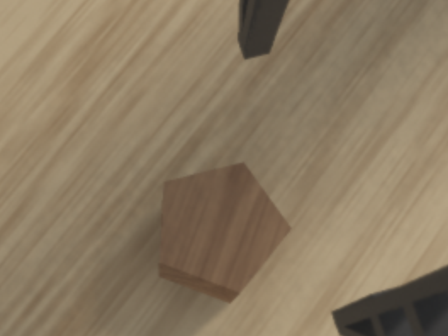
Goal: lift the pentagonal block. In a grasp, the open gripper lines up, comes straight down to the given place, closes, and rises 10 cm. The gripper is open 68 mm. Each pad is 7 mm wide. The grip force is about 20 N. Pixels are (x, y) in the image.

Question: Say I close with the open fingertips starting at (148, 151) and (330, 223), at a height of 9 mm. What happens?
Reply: A finger catches its edge, and pushes it aside.
